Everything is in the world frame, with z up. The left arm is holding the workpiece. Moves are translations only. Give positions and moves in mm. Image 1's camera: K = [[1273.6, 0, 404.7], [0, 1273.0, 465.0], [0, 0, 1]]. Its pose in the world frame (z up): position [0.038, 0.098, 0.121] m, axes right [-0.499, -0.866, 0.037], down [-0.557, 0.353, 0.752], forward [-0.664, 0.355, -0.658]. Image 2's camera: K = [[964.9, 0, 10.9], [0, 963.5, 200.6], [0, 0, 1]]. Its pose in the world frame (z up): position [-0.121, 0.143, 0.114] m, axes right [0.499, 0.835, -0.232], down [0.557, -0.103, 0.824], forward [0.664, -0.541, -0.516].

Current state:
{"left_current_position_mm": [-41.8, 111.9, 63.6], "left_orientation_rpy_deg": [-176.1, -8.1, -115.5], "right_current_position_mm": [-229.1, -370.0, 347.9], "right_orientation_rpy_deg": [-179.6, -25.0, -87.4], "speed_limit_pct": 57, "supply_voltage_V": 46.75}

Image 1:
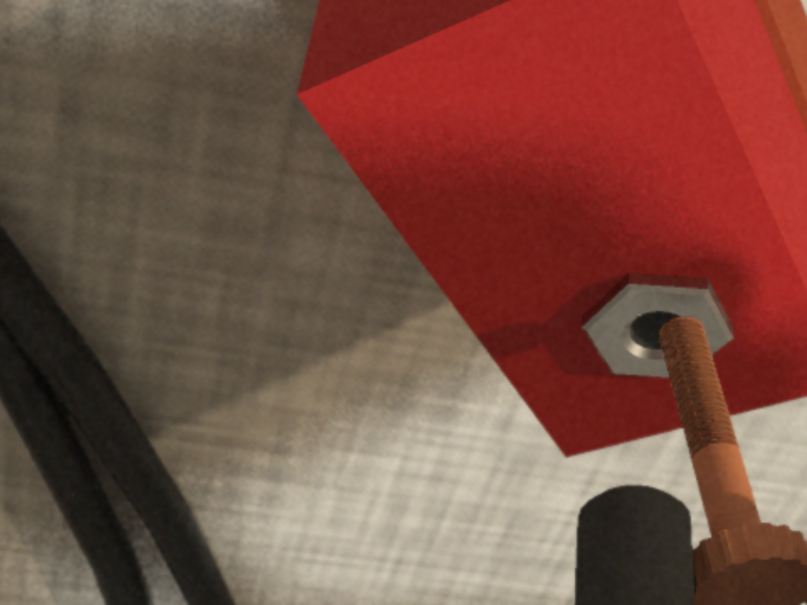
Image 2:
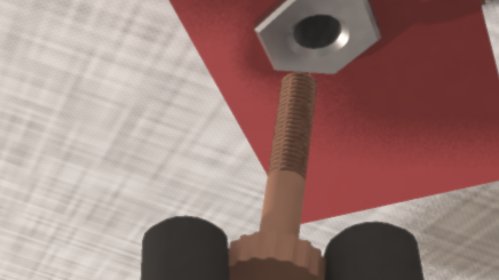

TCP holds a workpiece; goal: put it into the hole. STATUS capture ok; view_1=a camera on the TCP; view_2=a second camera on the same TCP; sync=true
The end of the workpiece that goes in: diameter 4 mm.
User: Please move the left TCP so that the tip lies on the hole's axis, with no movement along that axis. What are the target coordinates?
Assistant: [-44.9, 115.1, 63.1]

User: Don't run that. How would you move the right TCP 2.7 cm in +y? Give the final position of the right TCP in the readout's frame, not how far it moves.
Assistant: [-229.1, -343.0, 347.9]
